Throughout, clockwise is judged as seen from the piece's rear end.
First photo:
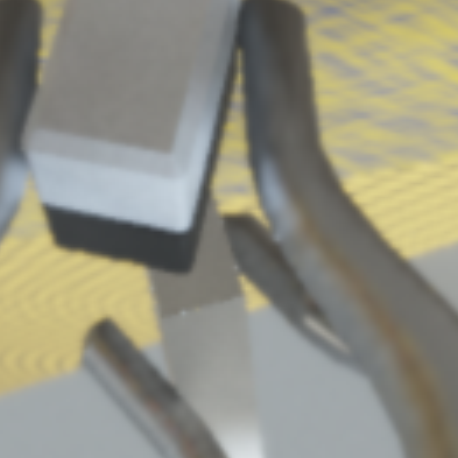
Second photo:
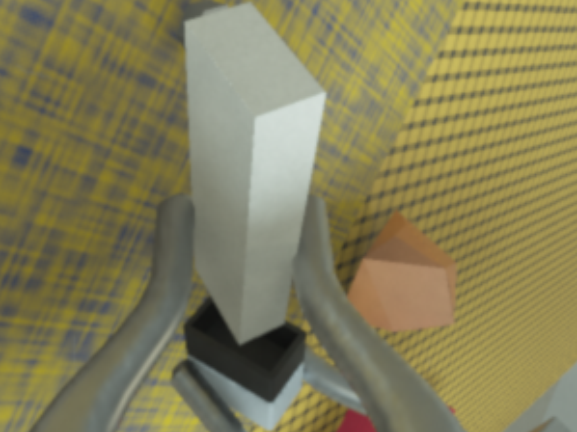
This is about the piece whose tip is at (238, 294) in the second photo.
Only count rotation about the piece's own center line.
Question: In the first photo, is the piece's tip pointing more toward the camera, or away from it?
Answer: Toward
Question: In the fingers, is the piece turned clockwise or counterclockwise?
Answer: Counterclockwise
